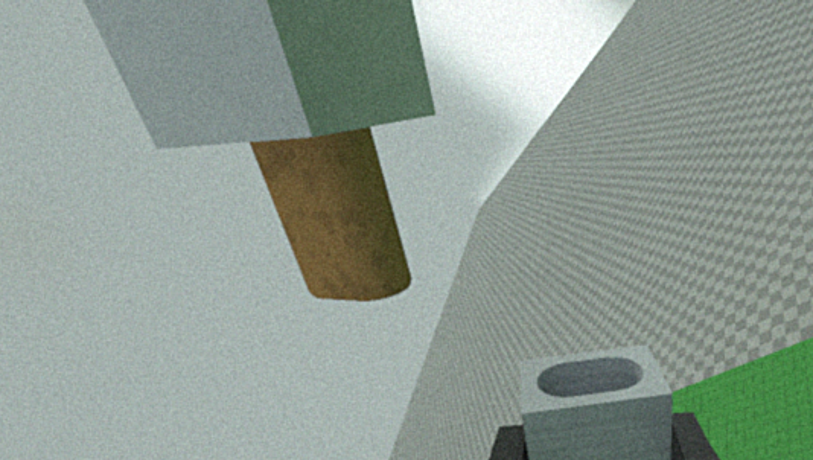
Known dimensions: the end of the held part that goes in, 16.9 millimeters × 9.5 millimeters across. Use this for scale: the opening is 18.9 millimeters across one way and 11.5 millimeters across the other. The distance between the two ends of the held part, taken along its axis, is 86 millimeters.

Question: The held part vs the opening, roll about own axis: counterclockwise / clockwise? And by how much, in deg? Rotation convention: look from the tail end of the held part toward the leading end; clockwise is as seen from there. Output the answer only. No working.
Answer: 25° clockwise
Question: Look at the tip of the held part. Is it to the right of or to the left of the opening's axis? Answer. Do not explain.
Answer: Left
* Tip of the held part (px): (361, 288)
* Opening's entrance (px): (590, 375)
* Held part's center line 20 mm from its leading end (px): (314, 148)
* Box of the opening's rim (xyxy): [537, 356, 643, 397]
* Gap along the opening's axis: 20 mm
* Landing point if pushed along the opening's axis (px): (396, 394)
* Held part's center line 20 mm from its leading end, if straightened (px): (315, 147)
